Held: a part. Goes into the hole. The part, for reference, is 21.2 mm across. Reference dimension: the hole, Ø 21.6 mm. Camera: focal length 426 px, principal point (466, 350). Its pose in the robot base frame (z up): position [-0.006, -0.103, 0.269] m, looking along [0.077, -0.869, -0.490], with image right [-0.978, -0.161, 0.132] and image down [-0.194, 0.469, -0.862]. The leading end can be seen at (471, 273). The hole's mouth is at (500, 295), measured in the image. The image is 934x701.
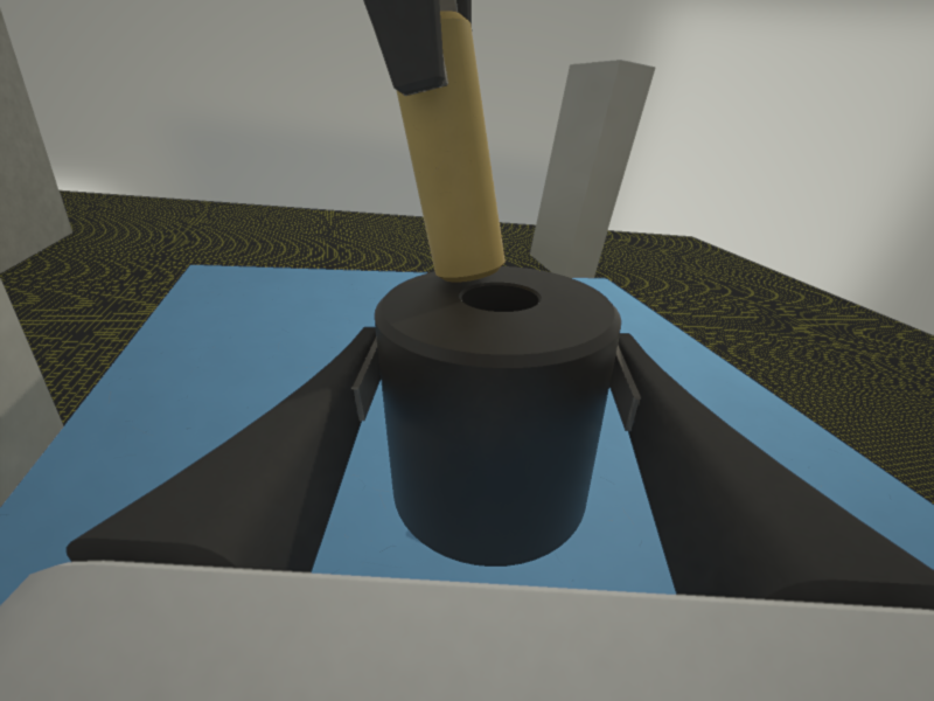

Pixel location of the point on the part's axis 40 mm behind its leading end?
(444, 126)

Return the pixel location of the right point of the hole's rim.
(538, 296)

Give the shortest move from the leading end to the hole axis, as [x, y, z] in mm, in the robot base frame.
[-9.9, 11.1, 1.3]

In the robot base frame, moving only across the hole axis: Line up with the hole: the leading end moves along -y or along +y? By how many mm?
+y, 11 mm

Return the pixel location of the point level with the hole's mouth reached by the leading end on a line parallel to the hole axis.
(471, 280)

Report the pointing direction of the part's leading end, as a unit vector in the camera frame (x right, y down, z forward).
[0.18, 0.89, 0.41]

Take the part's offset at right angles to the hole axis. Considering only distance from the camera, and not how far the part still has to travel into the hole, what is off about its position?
It is too far from the camera

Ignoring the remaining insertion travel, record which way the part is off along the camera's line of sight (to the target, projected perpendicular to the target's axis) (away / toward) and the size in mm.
Away, 12 mm

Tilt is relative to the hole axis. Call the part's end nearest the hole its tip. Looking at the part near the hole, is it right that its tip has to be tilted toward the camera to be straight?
No

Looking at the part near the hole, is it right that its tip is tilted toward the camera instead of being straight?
Yes

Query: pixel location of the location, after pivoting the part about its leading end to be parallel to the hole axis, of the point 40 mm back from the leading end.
(472, 123)

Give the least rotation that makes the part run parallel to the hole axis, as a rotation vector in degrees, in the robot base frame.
[-2, -11, 0]

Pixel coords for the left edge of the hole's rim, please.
(461, 295)

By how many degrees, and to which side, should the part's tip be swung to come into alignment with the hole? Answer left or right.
11 degrees, left

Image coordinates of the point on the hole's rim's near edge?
(501, 311)

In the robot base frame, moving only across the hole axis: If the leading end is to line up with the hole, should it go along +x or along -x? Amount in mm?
-x, 10 mm
